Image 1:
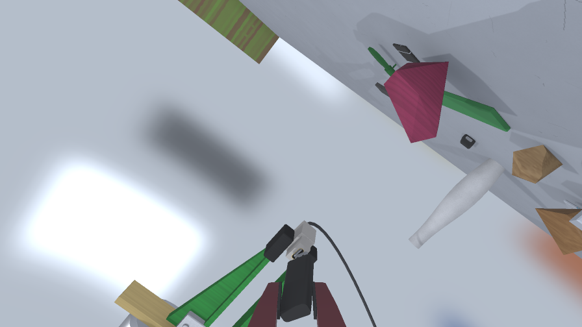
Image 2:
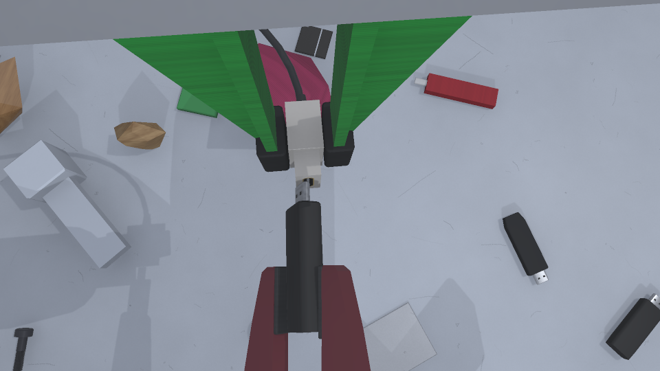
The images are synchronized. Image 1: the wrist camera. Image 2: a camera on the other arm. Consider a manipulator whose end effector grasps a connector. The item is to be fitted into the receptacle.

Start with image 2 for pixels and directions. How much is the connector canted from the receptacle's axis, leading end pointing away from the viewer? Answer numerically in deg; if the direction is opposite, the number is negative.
0.0
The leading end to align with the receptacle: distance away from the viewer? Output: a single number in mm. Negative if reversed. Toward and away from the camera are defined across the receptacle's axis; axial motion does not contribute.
-1.4
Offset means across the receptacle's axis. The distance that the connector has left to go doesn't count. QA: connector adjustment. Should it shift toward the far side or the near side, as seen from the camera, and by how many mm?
Near side, 1.4 mm
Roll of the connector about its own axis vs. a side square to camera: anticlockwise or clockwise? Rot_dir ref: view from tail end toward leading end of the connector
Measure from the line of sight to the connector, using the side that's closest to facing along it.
Clockwise
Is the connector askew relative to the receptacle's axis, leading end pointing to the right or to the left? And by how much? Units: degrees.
Right, 3.1°
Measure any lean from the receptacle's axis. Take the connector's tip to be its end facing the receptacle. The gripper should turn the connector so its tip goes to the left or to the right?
So the tip goes to the left.
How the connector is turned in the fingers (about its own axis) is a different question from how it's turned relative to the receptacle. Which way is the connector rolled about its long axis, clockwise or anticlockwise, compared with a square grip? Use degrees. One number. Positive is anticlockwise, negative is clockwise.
28.3
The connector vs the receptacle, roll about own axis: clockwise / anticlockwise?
Clockwise
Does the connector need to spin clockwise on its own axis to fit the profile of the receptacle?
No
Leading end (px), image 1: (301, 254)
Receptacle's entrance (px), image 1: (297, 253)
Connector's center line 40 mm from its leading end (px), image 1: (295, 306)
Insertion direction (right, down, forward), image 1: [0.12, -0.32, 0.94]
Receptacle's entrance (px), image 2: (308, 182)
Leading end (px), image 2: (302, 184)
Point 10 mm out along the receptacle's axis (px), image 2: (310, 213)
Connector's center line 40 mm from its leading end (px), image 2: (305, 317)
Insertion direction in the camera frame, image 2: [-0.09, -0.95, 0.28]
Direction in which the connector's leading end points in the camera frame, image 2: [-0.04, -0.96, 0.29]
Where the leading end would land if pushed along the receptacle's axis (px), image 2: (302, 184)
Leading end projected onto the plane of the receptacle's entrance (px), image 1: (301, 254)
